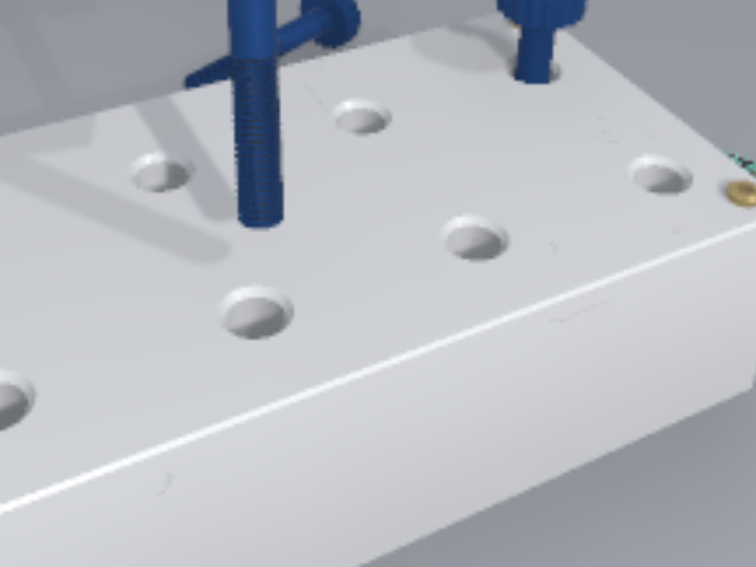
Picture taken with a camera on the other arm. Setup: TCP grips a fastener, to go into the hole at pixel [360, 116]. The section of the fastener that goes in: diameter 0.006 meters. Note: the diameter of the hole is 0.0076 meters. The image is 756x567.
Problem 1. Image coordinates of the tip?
(261, 219)

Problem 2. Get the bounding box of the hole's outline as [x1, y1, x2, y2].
[336, 103, 385, 130]

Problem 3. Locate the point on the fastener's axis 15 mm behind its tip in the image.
(256, 110)

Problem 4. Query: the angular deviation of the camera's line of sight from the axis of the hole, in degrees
56

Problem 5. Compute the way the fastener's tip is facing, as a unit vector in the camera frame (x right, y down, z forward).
[0.01, 0.94, 0.35]

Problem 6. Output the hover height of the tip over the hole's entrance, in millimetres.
8

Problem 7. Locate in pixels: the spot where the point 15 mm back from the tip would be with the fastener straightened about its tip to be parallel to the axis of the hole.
(260, 121)

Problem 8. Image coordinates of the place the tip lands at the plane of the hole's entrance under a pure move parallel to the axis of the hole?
(261, 267)

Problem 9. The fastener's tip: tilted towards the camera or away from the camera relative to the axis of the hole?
towards

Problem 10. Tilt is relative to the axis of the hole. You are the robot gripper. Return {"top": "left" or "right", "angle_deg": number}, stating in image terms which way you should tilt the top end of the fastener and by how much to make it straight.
{"top": "right", "angle_deg": 3}

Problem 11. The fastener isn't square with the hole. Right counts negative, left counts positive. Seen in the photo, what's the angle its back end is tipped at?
3°

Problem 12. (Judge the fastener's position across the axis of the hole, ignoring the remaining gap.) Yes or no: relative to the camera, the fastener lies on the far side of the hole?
No

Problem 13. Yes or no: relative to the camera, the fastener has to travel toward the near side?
No

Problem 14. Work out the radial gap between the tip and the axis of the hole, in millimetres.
38
